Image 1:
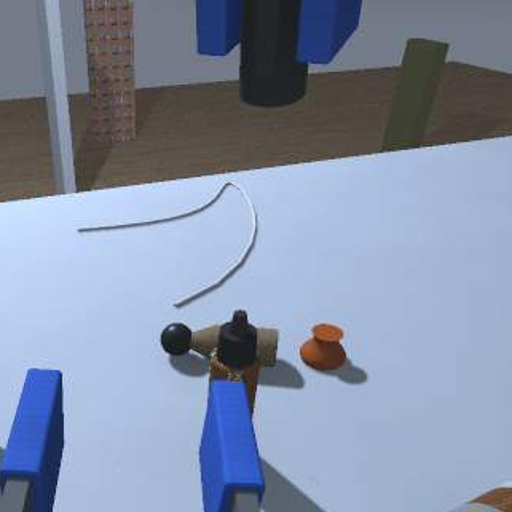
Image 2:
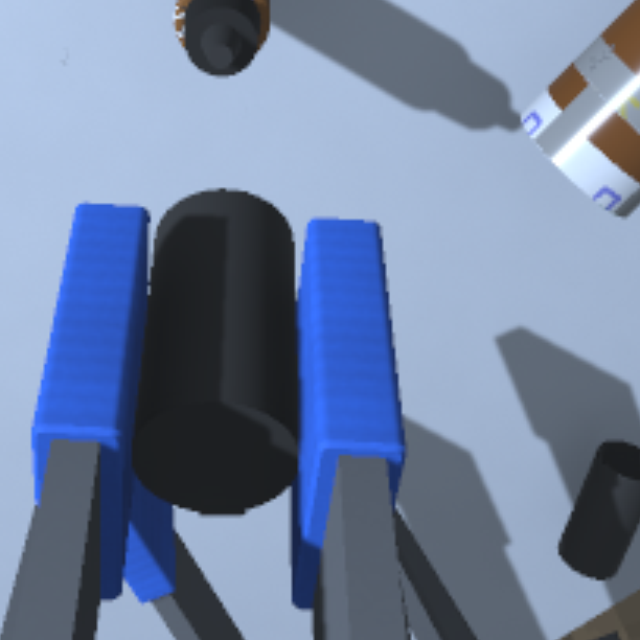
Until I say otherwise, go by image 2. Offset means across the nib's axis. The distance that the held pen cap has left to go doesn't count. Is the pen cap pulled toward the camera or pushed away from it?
pulled

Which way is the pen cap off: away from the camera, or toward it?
toward

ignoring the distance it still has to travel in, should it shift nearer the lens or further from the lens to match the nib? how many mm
further from the lens, 1.0 mm

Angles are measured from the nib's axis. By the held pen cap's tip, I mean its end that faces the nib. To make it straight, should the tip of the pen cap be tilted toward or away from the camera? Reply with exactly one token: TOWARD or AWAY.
AWAY

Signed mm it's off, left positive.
-1.8 mm

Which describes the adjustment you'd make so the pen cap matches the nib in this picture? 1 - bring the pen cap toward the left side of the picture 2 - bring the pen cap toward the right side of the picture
1

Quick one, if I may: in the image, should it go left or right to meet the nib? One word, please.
left
